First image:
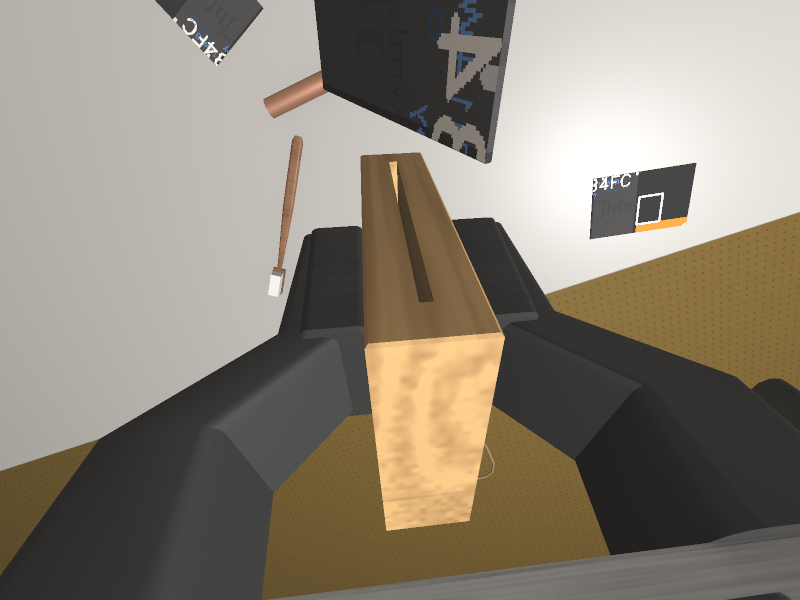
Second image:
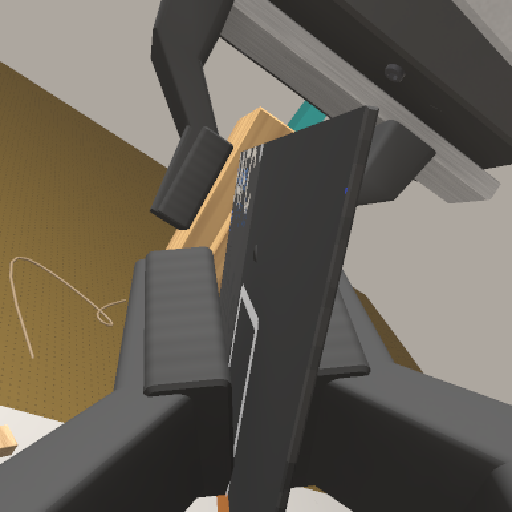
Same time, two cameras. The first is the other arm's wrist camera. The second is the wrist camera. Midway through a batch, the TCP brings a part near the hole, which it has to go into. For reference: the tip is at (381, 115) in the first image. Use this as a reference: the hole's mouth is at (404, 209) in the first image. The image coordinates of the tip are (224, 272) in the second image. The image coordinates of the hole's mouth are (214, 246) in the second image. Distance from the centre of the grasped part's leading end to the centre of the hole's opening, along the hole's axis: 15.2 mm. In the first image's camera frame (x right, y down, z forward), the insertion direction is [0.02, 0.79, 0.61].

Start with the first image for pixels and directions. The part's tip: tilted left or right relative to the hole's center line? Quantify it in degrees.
2 degrees left

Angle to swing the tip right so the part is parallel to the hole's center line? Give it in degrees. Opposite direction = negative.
2

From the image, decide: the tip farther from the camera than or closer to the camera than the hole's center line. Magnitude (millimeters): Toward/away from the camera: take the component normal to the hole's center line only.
2.3 mm farther

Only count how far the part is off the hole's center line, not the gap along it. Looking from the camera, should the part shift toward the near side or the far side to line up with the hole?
Near side

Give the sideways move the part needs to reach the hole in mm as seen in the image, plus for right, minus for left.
+3.3 mm

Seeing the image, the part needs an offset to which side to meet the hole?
The right

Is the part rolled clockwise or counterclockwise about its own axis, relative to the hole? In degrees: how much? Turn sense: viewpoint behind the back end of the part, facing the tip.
23 degrees counterclockwise

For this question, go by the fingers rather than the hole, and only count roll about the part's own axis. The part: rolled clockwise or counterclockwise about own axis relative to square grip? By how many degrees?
13 degrees clockwise
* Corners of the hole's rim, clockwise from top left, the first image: (389, 162), (396, 162), (433, 298), (418, 300)
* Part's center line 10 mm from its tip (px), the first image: (380, 40)
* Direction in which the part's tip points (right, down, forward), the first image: [-0.02, 0.79, 0.61]
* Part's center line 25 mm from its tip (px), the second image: (232, 296)
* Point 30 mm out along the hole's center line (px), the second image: (224, 269)
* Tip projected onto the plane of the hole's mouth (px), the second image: (219, 260)
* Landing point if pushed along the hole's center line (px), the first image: (386, 204)

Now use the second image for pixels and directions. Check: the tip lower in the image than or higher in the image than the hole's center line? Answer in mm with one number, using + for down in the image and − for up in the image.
3.8

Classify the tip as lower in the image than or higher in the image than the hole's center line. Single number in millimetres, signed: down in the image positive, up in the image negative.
3.8
